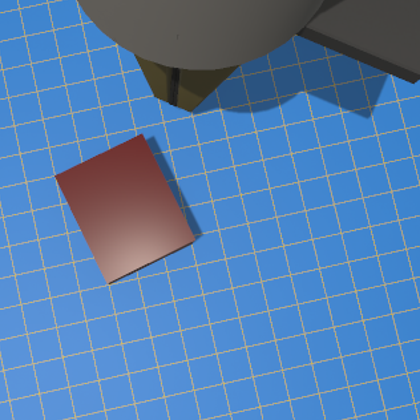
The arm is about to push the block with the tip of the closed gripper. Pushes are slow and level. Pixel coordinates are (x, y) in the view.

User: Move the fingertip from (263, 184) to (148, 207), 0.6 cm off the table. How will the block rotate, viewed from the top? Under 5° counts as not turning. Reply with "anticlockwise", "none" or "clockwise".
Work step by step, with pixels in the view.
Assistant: In the view, it goes mostly left.
The center of mass is at (125, 211).
The push's line passes through the center of mass.
Pushing left, through the center of mass, slides it with almost no turn.
Answer: none
